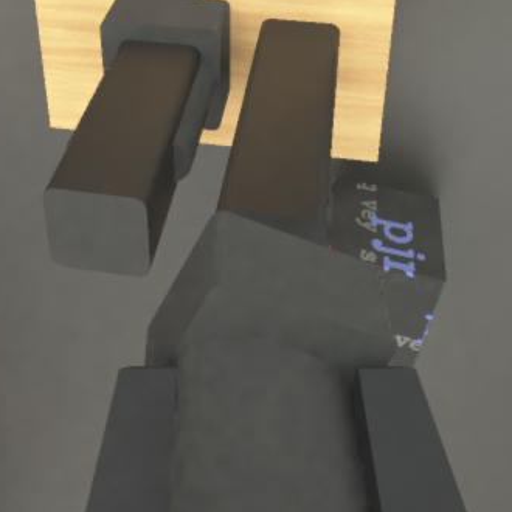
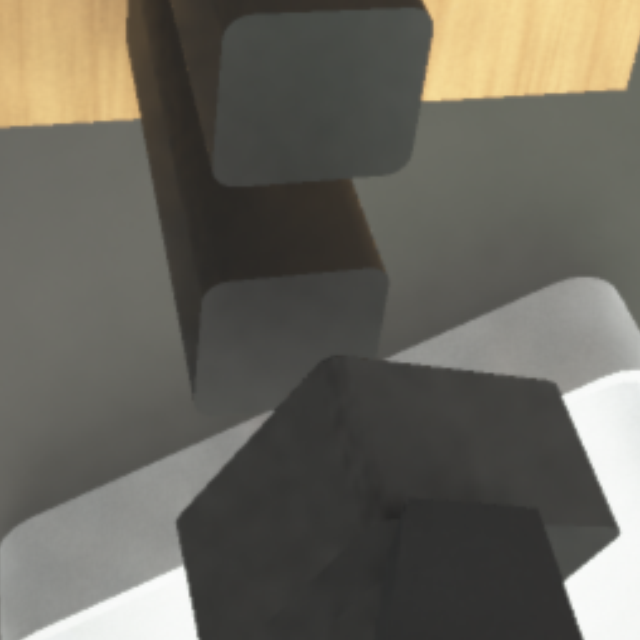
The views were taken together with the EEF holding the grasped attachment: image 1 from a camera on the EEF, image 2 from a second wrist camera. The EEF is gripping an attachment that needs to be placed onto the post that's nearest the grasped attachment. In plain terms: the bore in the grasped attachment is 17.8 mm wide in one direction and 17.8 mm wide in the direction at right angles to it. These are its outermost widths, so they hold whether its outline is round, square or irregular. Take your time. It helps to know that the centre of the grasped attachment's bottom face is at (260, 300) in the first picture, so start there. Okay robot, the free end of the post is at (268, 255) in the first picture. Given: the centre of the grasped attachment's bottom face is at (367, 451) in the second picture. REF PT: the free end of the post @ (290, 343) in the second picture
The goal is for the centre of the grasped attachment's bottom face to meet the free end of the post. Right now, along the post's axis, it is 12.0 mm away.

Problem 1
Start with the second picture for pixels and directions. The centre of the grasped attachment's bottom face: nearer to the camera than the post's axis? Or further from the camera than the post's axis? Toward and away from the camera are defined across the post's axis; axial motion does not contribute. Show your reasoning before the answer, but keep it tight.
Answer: The second picture: leading end at (367, 451), post at (290, 343)
The first picture: leading end at (260, 300), post at (268, 255)
Let g be the gap along the axis, d the offset away from the second picture's camera, and s the offset to the right in the second picture
s ≈ 3.7 mm
In the second picture it looks 9.9 mm out along the axis: 0.76 g + 0.65 d - 0.01 s = 9.9
In the first picture it looks -0.1 mm across the axis (right is positive): 0.93 d - 0.38 s = -0.1
Solving: g = 11.9 mm, d = 1.4 mm
Answer: Further

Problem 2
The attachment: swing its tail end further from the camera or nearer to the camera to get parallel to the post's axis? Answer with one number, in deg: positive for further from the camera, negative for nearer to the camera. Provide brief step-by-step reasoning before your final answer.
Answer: If it were straight, the attachment would be seen about 54° from end-on
It's seen about 64° from end-on
Its tail end leans 64 - 54 = 10° further from the camera, so its leading end points nearer to the camera
Answer: -10

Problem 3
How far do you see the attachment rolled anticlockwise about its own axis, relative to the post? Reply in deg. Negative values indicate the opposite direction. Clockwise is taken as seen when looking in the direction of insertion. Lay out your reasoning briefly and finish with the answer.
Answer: Across its leading end, its midline runs from (242, 442) to (479, 459)
Matched to the post, that would run from (221, 478) to (504, 426)
So it's rolled about 24° clockwise
Answer: -24

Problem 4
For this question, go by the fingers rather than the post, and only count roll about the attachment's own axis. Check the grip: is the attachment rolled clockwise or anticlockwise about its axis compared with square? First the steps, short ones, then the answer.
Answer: Across its leading end, its midline runs from (242, 442) to (479, 459)
Square in the fingers, that would run from (221, 478) to (504, 426)
So it's rolled about 24° clockwise
Answer: Clockwise
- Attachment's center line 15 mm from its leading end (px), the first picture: (266, 396)
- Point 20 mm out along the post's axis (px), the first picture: (250, 370)
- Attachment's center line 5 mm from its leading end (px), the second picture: (385, 509)
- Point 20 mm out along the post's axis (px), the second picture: (345, 542)
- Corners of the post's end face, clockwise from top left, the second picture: (203, 284), (392, 266), (369, 397), (192, 418)
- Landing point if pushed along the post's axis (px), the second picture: (333, 341)
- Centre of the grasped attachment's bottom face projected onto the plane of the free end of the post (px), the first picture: (270, 236)

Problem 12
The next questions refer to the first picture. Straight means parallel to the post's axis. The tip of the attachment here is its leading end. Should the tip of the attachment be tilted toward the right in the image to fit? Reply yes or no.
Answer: yes

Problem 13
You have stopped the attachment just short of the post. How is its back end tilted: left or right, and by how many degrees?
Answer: Right, 9°
